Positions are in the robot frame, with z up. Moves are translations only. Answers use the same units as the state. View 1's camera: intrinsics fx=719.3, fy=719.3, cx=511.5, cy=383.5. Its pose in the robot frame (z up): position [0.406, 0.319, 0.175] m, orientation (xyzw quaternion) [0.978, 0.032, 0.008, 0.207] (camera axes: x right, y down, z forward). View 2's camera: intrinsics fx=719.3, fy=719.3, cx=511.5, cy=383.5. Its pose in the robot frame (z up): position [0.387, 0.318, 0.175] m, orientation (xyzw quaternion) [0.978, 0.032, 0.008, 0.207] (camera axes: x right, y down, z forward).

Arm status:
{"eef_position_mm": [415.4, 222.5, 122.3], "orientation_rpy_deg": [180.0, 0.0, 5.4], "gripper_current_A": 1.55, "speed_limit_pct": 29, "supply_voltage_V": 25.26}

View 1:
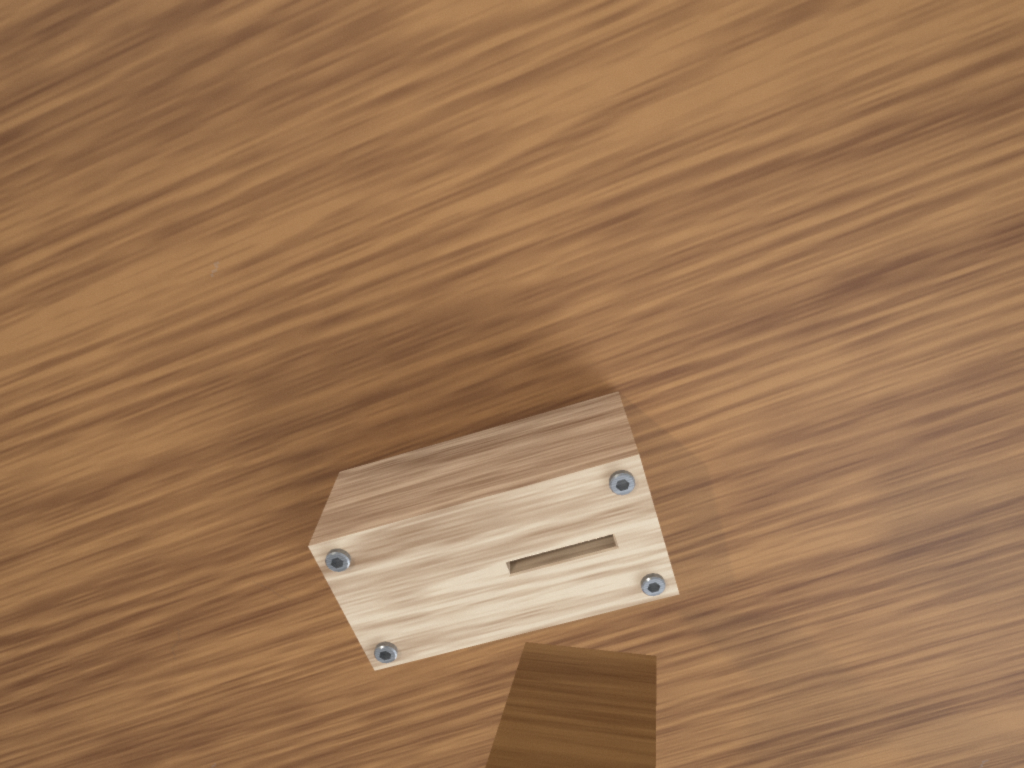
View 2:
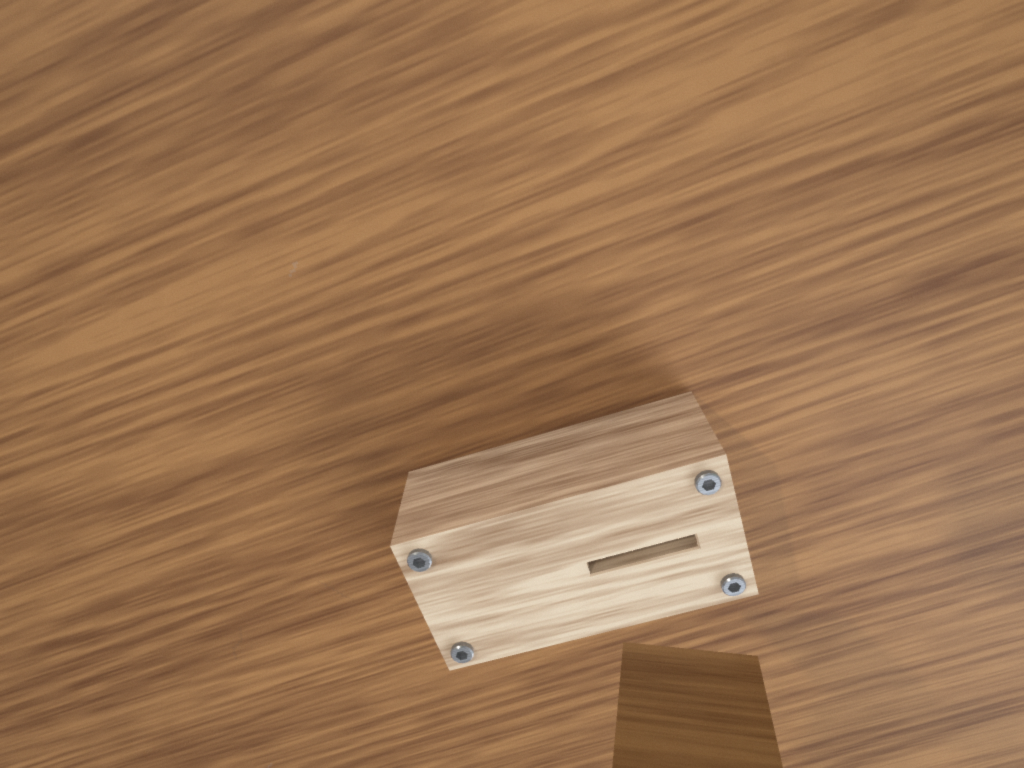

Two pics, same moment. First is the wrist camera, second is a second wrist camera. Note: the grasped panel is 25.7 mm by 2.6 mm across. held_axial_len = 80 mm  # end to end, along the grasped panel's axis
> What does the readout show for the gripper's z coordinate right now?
122.3 mm

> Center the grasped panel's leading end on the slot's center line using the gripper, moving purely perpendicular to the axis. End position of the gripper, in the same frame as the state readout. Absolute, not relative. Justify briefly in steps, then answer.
Now at [415.4, 222.5, 122.3]
Move by [-3.5, -1.7, 0.0]
x: 415.4 - 3.5 = 411.9
y: 222.5 - 1.7 = 220.8
z: 122.3 + 0.0 = 122.3
So: [411.9, 220.8, 122.3]

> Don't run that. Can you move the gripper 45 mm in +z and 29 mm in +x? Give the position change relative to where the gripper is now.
[29.0, 0.0, 45.0]
